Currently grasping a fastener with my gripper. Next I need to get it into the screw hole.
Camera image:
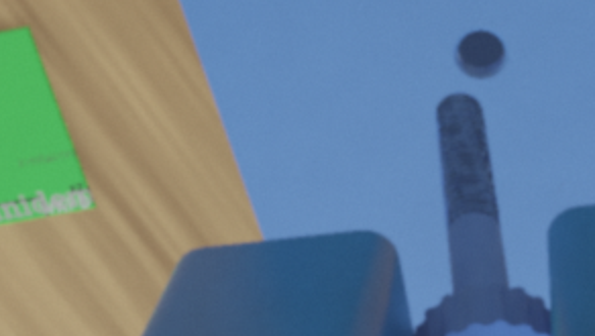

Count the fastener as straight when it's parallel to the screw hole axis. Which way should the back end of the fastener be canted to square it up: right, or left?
It should be canted left.

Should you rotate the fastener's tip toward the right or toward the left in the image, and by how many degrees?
Toward the right, 3°

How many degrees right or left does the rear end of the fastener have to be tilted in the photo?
3° left.

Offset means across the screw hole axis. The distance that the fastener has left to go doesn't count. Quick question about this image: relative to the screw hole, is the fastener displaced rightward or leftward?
It's displaced leftward.

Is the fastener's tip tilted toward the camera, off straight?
Yes.

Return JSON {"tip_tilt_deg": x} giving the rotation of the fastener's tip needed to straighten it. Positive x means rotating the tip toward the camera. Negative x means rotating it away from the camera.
{"tip_tilt_deg": -6}
